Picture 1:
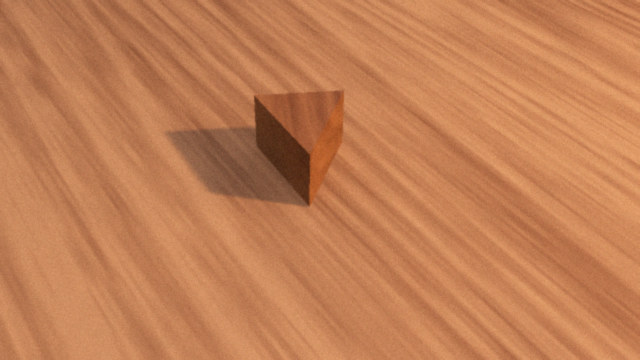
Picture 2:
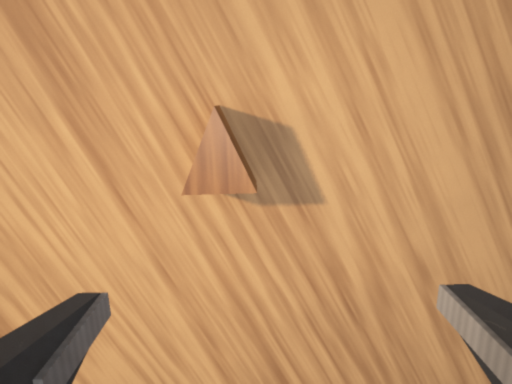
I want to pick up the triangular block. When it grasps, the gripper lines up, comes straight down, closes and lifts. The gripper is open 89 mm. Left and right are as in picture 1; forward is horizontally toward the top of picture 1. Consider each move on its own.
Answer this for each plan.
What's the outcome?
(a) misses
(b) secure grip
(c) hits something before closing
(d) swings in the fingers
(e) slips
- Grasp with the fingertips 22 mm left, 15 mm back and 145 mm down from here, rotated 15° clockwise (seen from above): c
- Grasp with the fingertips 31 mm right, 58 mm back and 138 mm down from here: a
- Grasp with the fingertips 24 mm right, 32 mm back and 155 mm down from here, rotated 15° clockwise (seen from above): c
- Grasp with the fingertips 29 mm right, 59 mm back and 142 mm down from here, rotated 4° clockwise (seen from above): a
